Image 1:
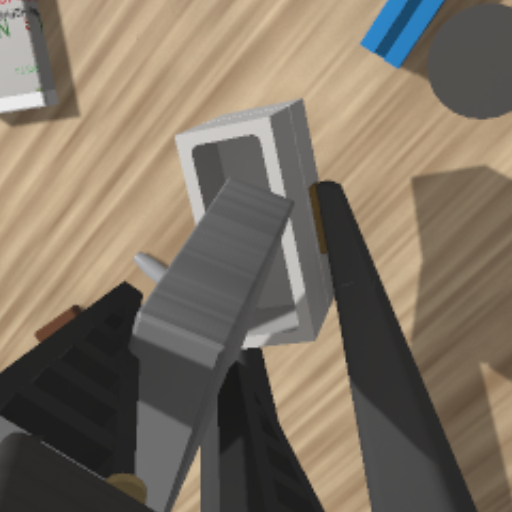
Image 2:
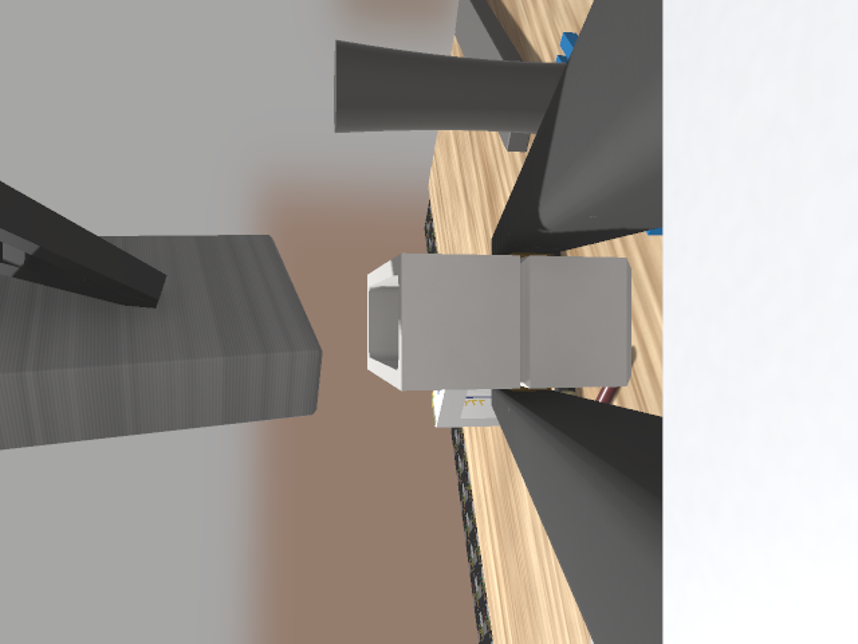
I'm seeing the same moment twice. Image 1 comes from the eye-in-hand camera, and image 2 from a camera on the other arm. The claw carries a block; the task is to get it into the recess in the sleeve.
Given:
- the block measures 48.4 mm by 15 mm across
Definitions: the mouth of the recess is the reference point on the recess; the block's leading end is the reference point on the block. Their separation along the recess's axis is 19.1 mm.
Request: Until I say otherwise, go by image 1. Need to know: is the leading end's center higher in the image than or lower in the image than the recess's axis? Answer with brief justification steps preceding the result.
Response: Leading end at [233, 275], recess at [246, 240]
Gap along the axis ≈ 19.1 mm
Pushed straight in, it lands at [253, 251]
Its miss has a component of 10.7 px down in the image
Scale that way ≈ 3.8 px/mm
Offset = 10.7 / 3.8 = 2.8 mm
Answer: Lower

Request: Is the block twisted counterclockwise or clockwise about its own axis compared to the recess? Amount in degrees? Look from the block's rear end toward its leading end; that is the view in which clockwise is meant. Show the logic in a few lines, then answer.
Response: Across its leading end, its midline runs from [206, 264] to [260, 286]
Matched to the recess, that would run from [206, 278] to [260, 272]
So it's rolled about 32° clockwise
Answer: Clockwise, 32°

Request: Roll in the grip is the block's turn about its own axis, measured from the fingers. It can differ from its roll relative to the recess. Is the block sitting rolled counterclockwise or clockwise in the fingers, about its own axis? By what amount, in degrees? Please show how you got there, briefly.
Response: Across its leading end, its midline runs from [206, 264] to [260, 286]
Square in the fingers, that would run from [212, 255] to [254, 294]
So it's rolled about 26° counterclockwise
Answer: Counterclockwise, 26°

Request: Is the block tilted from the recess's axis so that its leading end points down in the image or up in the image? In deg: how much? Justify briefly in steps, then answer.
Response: Leading end at [233, 275]
50 mm back along its center line: [156, 423]
If it were straight, that would be at [153, 369]
The difference has a component of 57.3 px down in the image
At about 5.22 px/mm, that's 57.3 / 5.22 = 11.0 mm
Its rear end leans asin(11.0 / 50) = 13° that way, so its leading end points up in the image
Answer: Up, 13°

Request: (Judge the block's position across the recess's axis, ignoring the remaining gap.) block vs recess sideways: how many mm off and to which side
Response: 2.0 mm, right

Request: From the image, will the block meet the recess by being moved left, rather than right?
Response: Yes
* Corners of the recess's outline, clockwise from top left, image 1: [189, 146], [258, 133], [300, 330], [234, 337]
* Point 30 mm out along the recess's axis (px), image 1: [210, 278]
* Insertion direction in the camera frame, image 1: [0.26, -0.30, 0.92]
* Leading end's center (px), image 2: [292, 315]
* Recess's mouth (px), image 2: [381, 322]
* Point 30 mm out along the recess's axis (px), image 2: [240, 322]
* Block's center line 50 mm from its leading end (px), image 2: [18, 330]
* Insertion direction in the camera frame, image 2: [0.98, 0.00, 0.19]
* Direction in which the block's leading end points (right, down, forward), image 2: [0.92, -0.06, 0.39]
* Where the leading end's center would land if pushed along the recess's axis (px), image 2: [383, 315]
